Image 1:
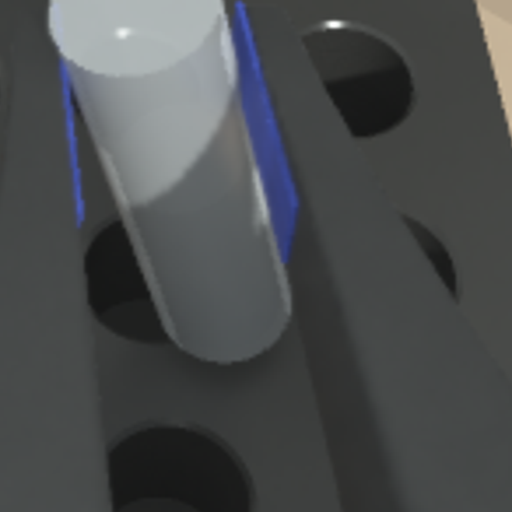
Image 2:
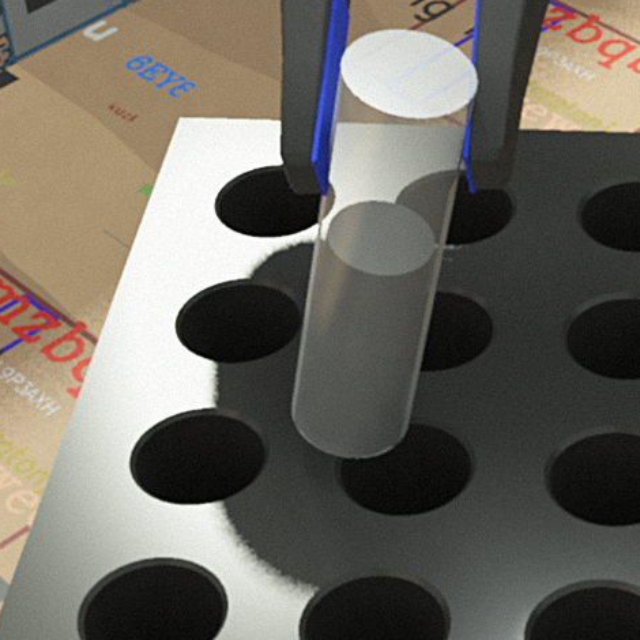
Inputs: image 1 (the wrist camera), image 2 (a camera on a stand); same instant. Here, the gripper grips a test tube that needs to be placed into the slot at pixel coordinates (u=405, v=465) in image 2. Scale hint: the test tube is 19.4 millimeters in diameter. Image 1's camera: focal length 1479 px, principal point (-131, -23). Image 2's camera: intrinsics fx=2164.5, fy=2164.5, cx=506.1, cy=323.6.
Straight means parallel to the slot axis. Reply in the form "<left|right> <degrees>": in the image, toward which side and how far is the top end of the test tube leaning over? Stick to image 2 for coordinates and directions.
right 11

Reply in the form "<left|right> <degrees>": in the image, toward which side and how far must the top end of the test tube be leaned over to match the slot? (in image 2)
left 11

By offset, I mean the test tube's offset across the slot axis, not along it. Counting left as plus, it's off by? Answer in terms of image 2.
8.2 mm

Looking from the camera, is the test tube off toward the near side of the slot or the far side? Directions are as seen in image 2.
Far side

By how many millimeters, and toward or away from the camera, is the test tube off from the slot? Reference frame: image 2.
8.9 mm away from the camera.

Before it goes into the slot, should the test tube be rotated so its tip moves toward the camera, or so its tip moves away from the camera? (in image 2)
It should be rotated so its tip moves toward the camera.

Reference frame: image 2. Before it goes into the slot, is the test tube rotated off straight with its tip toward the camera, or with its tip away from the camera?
It's rotated with its tip away from the camera.

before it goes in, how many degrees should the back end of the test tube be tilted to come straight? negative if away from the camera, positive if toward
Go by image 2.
-6°
